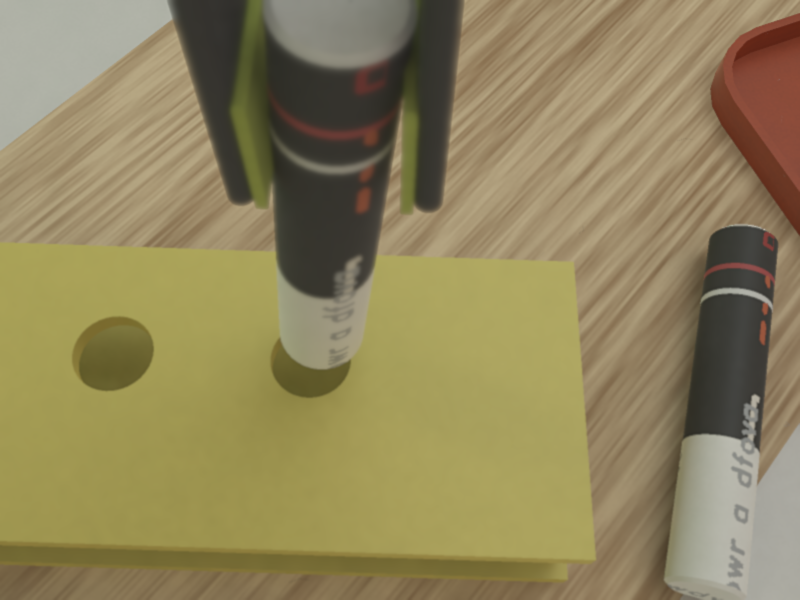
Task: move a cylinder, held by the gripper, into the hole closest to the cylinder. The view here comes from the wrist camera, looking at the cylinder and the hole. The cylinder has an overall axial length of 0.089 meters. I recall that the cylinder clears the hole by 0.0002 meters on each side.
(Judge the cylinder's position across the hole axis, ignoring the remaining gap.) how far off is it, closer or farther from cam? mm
farther, 1.5 mm
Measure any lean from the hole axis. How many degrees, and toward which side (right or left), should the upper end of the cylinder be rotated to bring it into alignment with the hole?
4° to the left
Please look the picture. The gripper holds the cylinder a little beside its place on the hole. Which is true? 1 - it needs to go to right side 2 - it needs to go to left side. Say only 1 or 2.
2
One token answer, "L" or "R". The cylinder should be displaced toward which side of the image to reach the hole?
L
